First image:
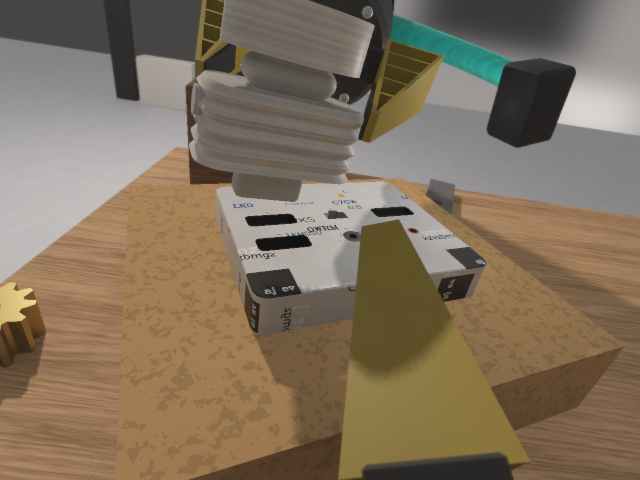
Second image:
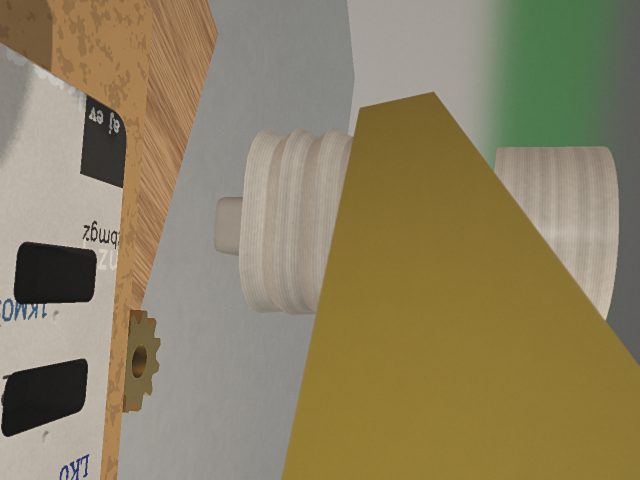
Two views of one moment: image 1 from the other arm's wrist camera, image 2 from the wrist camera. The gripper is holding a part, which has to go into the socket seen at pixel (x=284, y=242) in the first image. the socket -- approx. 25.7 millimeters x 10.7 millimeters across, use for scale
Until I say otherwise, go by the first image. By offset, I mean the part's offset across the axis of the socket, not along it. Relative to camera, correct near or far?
Far
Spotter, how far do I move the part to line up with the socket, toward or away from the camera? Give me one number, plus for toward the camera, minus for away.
-14 mm
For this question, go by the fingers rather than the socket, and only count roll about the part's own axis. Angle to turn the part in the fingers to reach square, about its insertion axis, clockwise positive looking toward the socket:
+29°
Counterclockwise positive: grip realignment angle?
-29°
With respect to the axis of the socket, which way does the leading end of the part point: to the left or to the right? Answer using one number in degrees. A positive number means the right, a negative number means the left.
-8
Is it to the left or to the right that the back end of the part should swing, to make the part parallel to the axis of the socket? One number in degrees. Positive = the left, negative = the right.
8
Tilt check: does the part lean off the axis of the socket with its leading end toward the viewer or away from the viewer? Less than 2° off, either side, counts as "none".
toward
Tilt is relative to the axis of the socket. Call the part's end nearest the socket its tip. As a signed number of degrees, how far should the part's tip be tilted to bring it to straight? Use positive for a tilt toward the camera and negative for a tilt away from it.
-3°
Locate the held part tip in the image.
[264, 194]
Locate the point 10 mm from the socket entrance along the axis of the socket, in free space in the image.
[285, 223]
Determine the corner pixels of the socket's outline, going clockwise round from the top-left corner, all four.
[254, 239], [306, 234], [313, 246], [259, 251]
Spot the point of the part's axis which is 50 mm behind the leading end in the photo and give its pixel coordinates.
[294, 56]
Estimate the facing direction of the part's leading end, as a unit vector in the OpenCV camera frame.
[-0.26, 0.85, 0.45]
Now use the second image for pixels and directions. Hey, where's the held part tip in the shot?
[242, 230]
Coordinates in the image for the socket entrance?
[59, 274]
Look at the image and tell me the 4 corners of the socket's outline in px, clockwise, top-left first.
[18, 240], [97, 250], [93, 302], [12, 304]
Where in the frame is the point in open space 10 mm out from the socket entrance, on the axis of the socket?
[109, 277]
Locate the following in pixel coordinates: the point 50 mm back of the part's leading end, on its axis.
[500, 240]
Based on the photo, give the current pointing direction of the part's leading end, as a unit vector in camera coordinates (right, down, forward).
[-0.95, -0.04, 0.30]
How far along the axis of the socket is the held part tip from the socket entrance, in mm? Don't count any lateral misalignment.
31 mm
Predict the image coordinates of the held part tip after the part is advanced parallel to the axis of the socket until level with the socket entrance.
[101, 225]
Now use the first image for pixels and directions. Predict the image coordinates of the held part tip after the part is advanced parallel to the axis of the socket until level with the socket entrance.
[260, 258]
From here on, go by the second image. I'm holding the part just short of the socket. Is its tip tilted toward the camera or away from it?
Away from the camera.
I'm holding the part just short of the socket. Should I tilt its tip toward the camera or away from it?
Toward the camera.
